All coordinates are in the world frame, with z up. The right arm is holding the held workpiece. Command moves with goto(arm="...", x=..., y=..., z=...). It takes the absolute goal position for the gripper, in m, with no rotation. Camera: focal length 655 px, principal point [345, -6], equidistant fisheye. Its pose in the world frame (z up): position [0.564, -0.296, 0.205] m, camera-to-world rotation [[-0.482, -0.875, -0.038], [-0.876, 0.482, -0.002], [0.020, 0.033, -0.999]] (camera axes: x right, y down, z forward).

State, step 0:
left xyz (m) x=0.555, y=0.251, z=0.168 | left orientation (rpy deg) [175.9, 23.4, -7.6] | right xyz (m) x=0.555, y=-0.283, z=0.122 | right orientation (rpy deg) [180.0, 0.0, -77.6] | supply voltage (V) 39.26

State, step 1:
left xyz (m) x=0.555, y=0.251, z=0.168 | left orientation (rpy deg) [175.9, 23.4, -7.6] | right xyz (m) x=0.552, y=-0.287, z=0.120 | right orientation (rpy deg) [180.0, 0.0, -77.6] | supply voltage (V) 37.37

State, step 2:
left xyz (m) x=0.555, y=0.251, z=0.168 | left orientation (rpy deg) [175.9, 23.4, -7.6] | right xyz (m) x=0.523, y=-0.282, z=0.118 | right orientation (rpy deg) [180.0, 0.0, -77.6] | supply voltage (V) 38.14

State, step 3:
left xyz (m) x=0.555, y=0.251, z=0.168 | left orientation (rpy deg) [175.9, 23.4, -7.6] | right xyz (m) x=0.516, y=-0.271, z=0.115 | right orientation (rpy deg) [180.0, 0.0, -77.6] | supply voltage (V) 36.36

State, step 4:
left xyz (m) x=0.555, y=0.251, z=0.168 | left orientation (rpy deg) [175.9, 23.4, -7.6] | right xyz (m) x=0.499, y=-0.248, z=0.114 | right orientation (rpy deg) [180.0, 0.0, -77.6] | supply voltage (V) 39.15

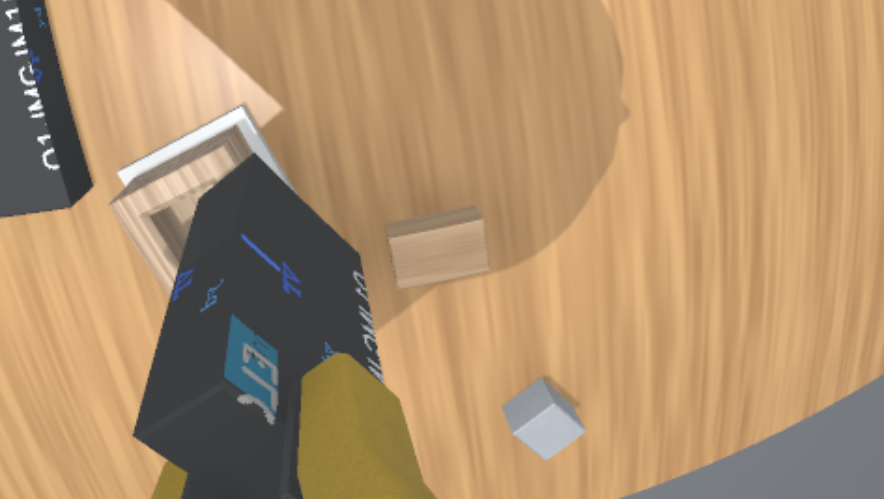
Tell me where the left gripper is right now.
x=0.555, y=0.251, z=0.168
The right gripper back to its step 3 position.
goto(arm="right", x=0.516, y=-0.271, z=0.115)
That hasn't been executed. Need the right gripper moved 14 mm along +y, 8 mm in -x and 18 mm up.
goto(arm="right", x=0.491, y=-0.234, z=0.132)
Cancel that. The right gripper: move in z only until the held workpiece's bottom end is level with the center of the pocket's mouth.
goto(arm="right", x=0.499, y=-0.248, z=0.111)
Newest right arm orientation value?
[180.0, 0.0, -77.6]
